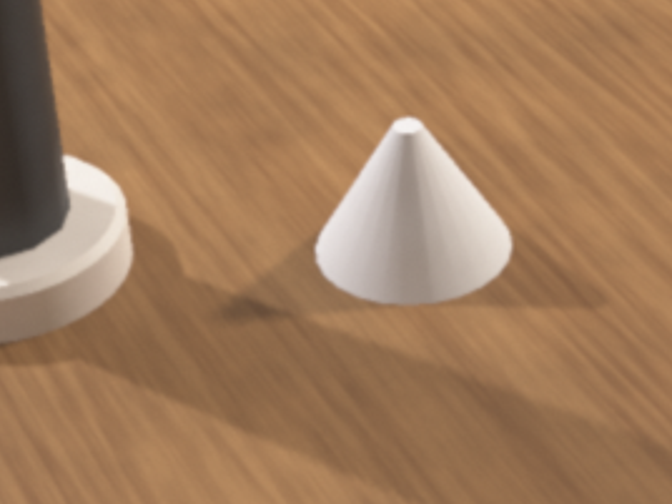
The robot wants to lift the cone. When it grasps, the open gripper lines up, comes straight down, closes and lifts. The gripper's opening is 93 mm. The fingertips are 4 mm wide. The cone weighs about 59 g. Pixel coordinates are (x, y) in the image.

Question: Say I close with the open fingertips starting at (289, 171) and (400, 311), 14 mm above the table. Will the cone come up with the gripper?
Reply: No.
